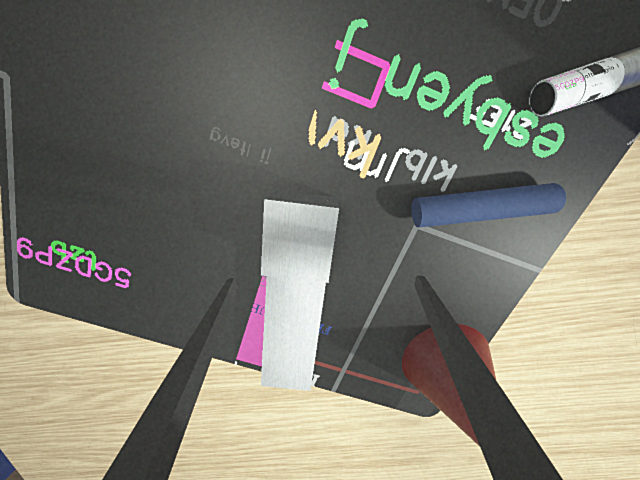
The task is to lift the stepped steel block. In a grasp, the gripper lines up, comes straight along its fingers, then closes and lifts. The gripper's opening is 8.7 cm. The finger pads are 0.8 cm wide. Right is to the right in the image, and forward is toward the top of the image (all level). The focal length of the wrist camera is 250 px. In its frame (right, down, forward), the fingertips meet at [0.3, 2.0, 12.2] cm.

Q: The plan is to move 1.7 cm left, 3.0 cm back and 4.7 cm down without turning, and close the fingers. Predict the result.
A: It's held firmly, and lifts cleanly.
